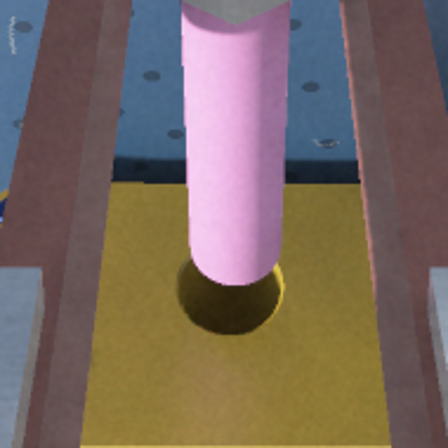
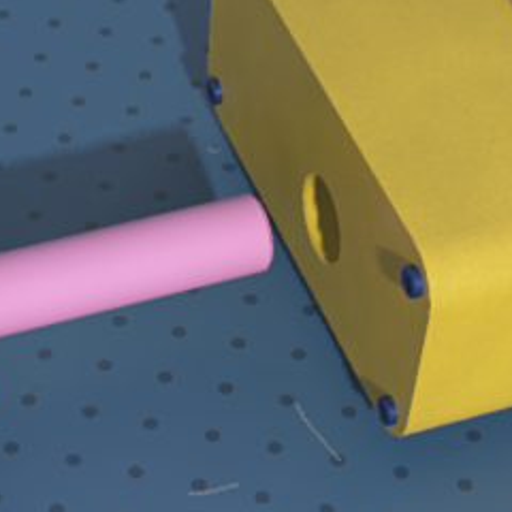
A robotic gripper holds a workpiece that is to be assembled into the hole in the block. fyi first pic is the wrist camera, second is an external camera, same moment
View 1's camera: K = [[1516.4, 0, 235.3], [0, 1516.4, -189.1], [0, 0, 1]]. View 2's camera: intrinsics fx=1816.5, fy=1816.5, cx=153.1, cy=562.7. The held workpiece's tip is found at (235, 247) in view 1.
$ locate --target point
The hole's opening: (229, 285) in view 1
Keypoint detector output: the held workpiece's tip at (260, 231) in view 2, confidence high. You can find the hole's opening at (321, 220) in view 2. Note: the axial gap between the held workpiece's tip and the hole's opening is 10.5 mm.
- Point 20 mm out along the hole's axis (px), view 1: (230, 210)
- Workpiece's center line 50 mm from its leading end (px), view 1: (235, 21)
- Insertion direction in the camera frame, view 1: [-0.01, 0.73, 0.69]
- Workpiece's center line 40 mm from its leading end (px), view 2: (26, 288)
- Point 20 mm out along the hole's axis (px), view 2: (207, 247)
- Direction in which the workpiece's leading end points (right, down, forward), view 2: [0.94, -0.27, 0.21]
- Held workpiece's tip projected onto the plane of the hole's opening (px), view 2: (319, 216)
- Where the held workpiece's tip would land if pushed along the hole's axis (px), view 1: (235, 285)
